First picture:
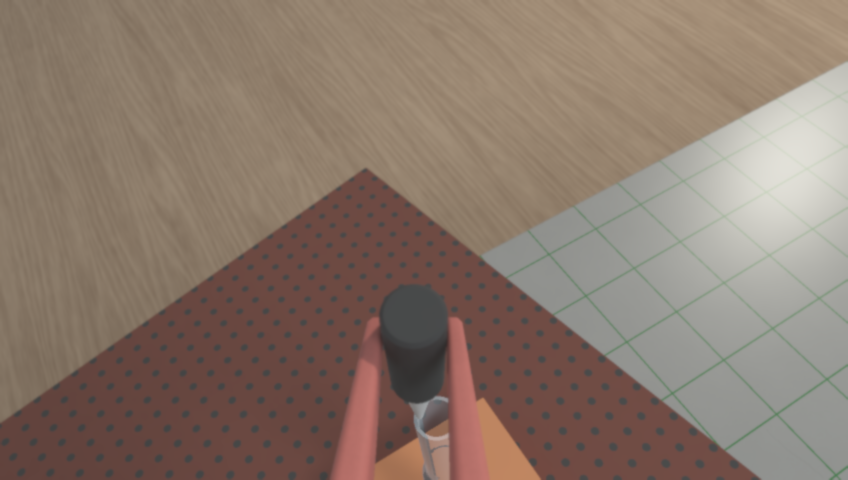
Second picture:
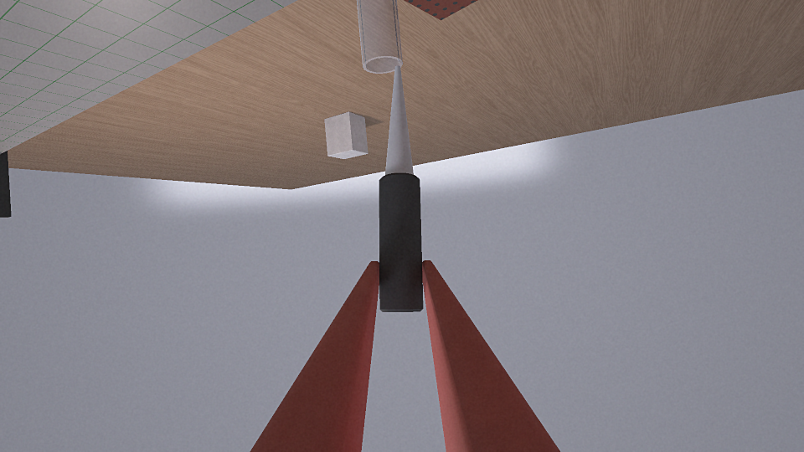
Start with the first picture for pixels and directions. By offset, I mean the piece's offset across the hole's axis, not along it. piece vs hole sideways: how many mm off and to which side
5.7 mm, left

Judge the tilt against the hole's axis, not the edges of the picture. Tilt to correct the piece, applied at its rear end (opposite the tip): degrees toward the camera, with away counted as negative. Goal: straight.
-10°

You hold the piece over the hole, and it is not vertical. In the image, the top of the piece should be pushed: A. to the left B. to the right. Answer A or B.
A

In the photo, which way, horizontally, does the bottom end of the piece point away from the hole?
Left

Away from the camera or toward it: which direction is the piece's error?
Away from the camera.

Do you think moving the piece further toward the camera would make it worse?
No

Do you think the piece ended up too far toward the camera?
No
